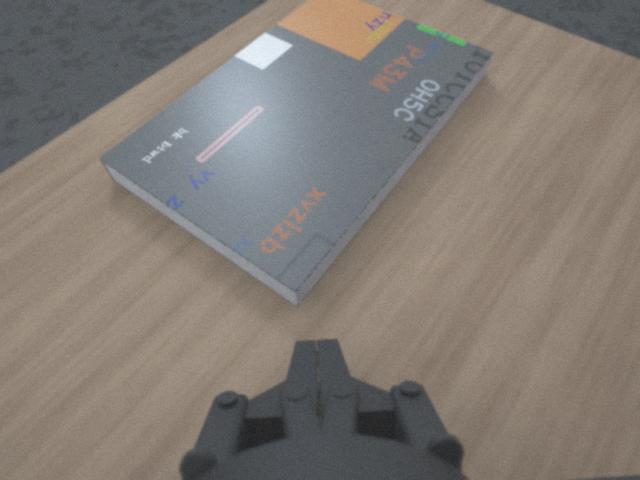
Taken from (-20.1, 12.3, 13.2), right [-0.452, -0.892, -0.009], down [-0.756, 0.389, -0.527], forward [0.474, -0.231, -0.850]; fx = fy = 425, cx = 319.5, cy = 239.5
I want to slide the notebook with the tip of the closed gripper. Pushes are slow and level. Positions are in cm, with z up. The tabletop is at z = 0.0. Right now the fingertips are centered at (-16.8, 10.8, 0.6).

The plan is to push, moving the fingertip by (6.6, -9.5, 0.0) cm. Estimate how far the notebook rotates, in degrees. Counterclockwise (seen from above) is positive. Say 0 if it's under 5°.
0

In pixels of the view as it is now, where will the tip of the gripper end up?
(449, 118)

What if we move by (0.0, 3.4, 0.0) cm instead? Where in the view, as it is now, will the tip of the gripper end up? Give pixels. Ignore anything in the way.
(208, 417)
